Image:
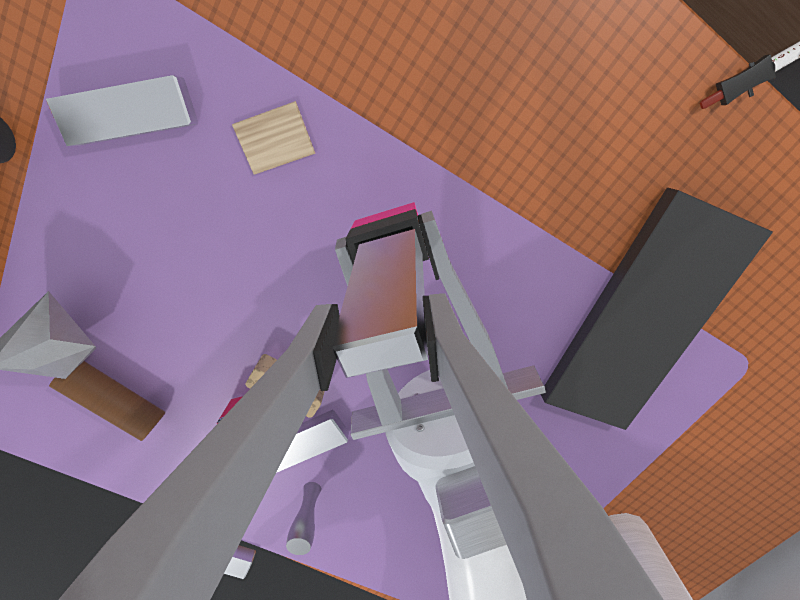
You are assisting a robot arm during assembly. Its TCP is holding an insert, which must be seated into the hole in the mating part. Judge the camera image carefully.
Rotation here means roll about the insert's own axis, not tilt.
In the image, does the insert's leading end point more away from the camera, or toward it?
away
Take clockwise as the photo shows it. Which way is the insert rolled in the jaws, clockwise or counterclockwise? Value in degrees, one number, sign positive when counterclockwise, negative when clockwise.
11
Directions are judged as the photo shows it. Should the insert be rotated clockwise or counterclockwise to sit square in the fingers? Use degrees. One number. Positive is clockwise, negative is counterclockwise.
11
